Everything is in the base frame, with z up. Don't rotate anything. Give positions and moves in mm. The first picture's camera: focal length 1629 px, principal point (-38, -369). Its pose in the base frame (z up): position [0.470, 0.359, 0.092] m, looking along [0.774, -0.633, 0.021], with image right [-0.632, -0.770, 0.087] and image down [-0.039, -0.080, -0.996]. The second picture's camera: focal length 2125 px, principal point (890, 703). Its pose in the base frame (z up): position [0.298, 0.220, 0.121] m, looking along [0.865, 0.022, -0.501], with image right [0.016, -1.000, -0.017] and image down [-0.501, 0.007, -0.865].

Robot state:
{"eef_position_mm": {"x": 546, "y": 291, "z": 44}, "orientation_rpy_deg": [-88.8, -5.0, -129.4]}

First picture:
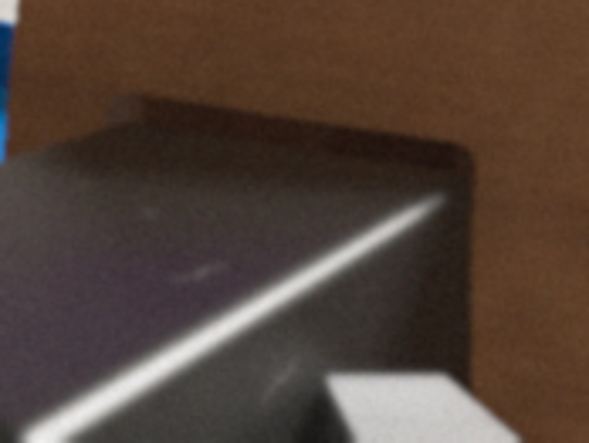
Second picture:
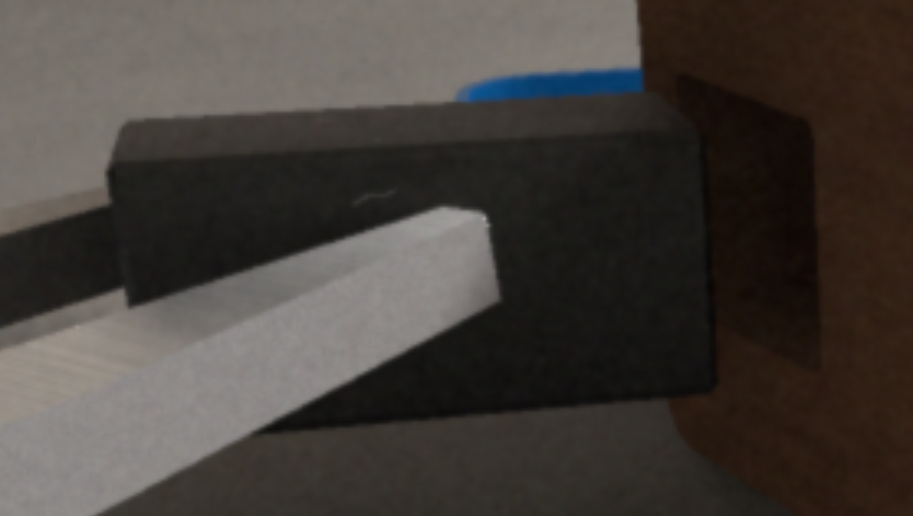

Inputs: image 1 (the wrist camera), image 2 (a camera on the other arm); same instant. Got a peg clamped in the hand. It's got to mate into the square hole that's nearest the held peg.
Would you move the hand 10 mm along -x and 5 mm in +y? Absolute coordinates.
{"x": 536, "y": 296, "z": 44}

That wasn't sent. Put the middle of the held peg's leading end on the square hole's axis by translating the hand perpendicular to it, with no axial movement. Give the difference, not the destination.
{"x": 1, "y": 1, "z": 0}

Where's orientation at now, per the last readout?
[-88.8, -5.0, -129.4]
